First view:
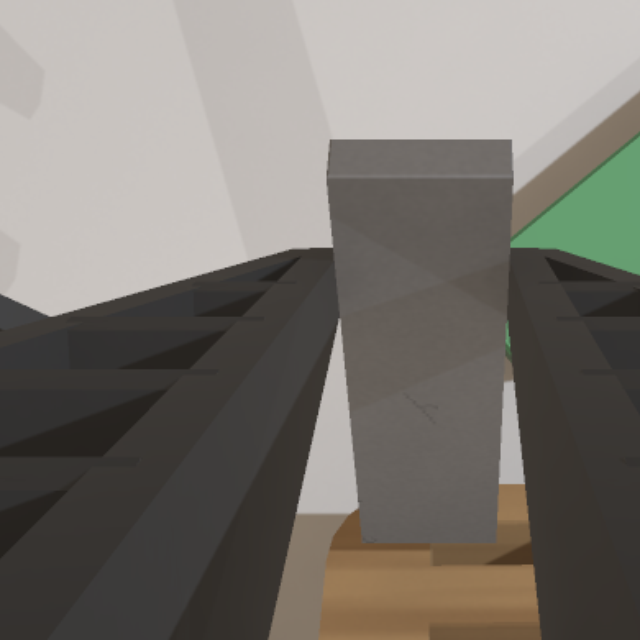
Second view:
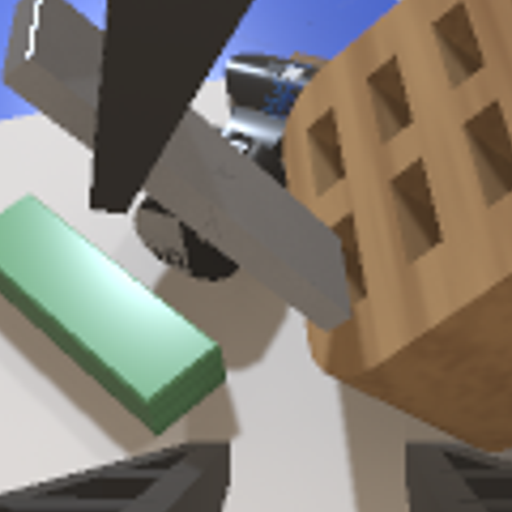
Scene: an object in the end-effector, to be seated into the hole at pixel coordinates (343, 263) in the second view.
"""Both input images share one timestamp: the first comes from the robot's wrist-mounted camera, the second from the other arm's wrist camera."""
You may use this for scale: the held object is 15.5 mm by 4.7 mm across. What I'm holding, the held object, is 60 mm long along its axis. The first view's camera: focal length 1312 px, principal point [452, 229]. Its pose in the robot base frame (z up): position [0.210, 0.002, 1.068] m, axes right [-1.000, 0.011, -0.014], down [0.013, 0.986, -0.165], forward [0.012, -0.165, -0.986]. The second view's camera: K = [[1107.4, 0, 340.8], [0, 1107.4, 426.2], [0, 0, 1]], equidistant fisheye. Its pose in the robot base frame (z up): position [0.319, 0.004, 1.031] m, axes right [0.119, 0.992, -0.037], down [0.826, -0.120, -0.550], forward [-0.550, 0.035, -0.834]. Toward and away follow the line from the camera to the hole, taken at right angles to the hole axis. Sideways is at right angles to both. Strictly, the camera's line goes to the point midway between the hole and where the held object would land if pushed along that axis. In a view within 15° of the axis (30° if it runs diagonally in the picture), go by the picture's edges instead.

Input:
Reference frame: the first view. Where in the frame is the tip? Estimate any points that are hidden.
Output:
[429, 526]
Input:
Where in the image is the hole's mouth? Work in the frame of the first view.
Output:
[503, 542]
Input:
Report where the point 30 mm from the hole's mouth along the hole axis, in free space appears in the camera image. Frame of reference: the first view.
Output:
[504, 360]
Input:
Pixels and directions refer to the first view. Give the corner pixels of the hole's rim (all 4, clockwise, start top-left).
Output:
[430, 520], [574, 519], [578, 564], [429, 565]
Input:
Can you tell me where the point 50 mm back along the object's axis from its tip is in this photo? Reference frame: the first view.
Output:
[422, 235]
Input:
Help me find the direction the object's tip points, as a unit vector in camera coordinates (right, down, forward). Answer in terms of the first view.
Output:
[0.00, 0.68, 0.73]
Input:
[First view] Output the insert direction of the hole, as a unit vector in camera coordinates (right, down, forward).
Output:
[0.02, 0.79, 0.61]
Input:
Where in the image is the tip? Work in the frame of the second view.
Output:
[333, 284]
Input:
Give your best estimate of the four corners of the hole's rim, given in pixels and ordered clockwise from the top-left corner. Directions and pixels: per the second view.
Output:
[321, 234], [352, 210], [367, 295], [334, 319]
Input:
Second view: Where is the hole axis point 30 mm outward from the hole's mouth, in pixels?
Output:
[189, 175]
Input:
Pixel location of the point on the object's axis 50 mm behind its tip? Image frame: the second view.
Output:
[81, 76]
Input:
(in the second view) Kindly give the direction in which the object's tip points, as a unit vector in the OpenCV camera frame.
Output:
[0.58, 0.41, 0.70]
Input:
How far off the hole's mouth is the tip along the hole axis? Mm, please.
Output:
6 mm
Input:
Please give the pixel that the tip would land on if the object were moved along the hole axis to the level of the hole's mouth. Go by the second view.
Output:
[360, 300]
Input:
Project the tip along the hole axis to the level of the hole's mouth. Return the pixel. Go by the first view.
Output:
[430, 557]
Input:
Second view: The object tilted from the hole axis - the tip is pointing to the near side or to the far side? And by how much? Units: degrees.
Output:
Far side, 5°
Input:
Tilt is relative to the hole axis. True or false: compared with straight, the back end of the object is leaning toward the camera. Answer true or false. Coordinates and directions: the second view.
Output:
true
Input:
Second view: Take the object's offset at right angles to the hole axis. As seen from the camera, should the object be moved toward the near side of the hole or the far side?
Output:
far
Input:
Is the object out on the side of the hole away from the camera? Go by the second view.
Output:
No
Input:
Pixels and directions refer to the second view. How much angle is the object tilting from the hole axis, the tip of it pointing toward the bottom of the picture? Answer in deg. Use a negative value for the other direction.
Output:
8
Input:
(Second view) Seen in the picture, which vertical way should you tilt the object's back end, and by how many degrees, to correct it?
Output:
Down, 8°
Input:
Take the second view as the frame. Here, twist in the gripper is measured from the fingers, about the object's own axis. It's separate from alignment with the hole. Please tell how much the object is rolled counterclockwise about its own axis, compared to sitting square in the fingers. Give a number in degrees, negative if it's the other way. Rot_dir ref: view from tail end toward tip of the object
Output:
0
